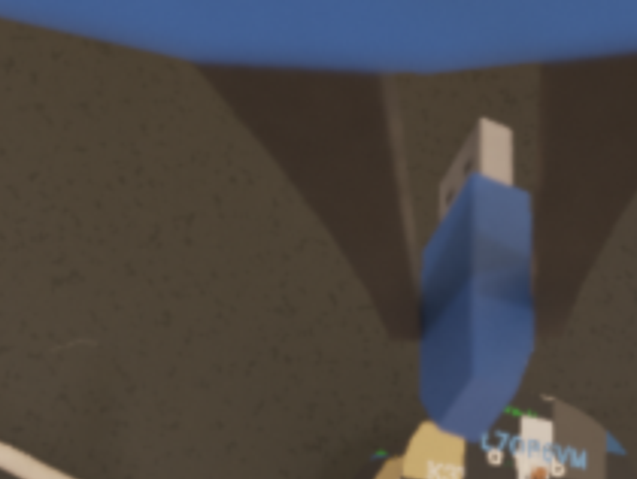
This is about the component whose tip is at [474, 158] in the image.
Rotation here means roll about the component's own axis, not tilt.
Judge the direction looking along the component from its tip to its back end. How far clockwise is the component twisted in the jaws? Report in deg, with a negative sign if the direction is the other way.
-28
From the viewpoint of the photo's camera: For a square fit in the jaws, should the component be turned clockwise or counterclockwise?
counterclockwise
